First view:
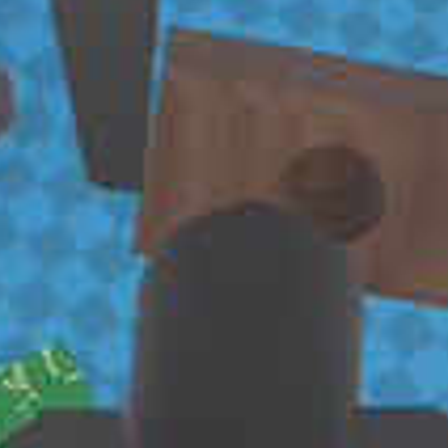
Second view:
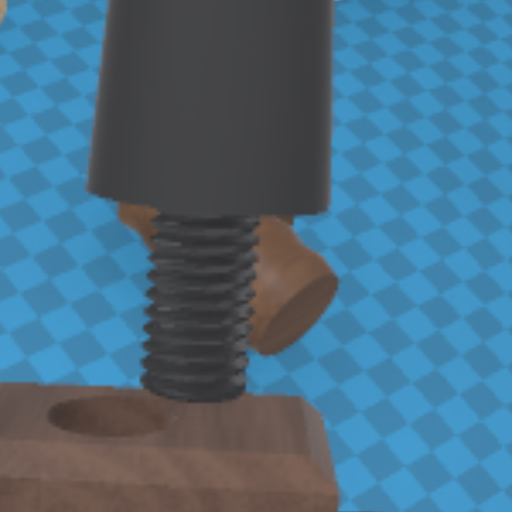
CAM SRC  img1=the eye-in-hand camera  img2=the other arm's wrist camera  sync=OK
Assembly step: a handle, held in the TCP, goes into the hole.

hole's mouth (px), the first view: (331, 195)
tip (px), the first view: (254, 243)
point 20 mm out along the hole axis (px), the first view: (345, 271)
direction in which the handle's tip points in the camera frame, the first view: [0.07, -0.44, 0.90]
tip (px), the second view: (192, 387)
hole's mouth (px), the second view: (110, 415)
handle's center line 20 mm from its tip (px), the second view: (210, 167)
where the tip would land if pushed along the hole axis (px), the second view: (192, 398)
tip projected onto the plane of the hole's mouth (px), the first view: (253, 240)
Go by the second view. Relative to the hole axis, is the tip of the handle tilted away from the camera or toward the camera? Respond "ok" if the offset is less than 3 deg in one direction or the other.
ok
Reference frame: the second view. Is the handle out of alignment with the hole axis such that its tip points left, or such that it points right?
left
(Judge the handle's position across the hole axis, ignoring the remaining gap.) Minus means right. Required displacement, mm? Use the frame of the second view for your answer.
7.2 mm
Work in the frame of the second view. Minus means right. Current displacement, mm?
-7.2 mm
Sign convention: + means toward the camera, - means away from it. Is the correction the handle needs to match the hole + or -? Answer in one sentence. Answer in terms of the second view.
The correction is +.
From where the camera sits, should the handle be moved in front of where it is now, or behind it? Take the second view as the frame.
in front
